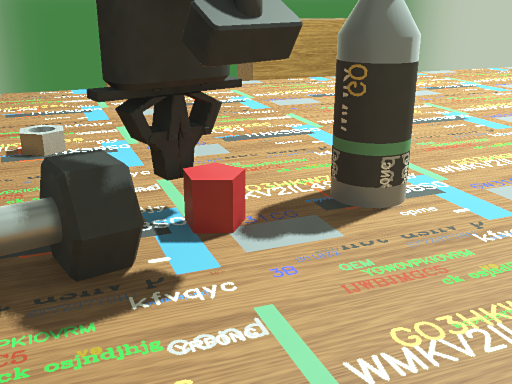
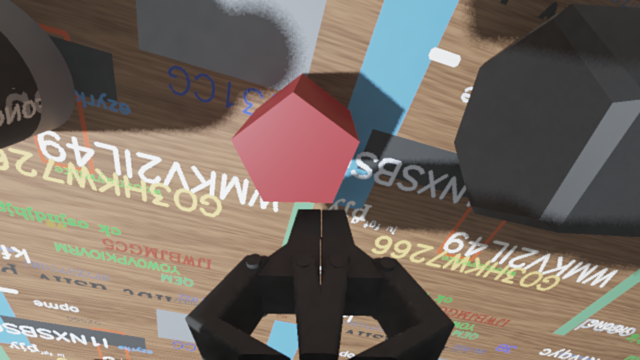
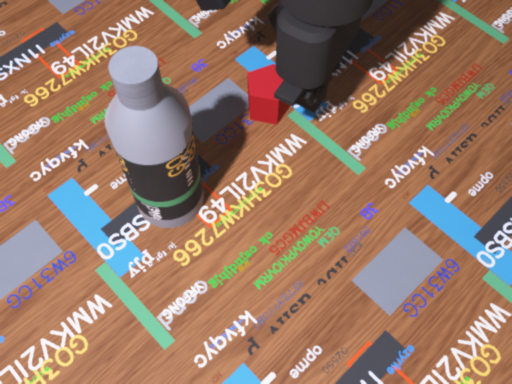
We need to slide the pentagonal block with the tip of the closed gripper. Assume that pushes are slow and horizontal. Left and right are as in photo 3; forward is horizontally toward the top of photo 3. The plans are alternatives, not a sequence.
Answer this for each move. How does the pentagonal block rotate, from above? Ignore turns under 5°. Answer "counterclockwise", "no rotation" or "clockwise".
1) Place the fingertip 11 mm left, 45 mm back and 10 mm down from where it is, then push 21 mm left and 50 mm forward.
no rotation
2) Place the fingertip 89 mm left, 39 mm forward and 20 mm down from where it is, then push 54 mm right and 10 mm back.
clockwise
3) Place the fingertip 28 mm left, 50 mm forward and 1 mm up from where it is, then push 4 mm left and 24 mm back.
no rotation
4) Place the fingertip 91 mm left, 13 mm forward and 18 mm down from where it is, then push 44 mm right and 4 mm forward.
clockwise
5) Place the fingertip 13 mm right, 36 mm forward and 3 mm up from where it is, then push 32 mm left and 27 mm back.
clockwise
